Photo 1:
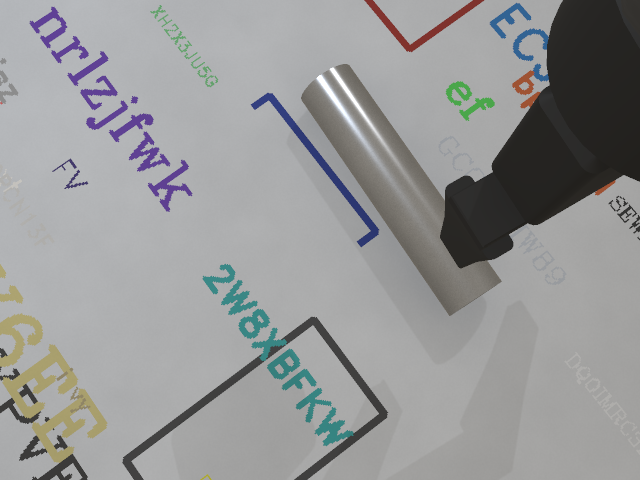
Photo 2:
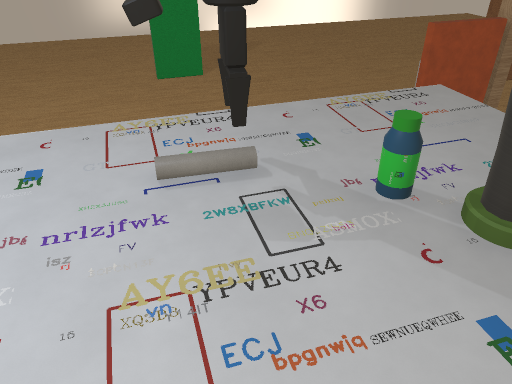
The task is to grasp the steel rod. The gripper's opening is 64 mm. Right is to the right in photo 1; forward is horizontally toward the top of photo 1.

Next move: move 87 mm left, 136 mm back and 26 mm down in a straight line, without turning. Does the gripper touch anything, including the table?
No
